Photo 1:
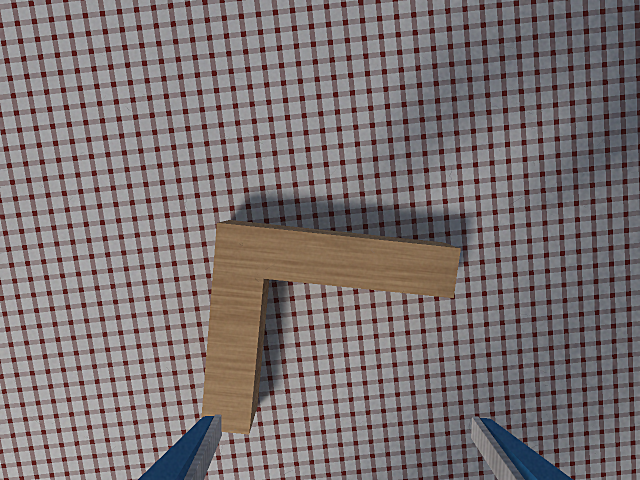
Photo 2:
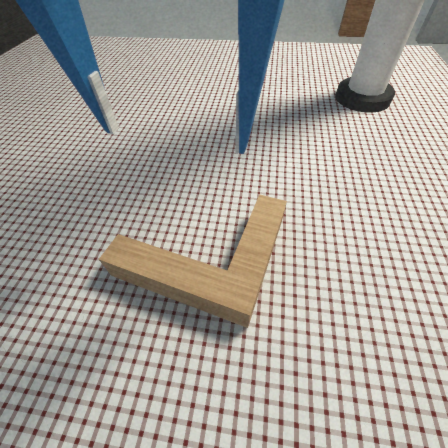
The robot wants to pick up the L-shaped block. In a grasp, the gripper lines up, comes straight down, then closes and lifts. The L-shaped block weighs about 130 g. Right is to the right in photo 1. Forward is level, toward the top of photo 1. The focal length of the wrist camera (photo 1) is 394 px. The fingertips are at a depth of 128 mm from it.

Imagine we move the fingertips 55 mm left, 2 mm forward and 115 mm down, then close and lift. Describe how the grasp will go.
It's held firmly, and lifts cleanly.

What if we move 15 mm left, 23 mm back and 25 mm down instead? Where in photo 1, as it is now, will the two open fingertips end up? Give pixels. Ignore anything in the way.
[200, 443] and [406, 445]
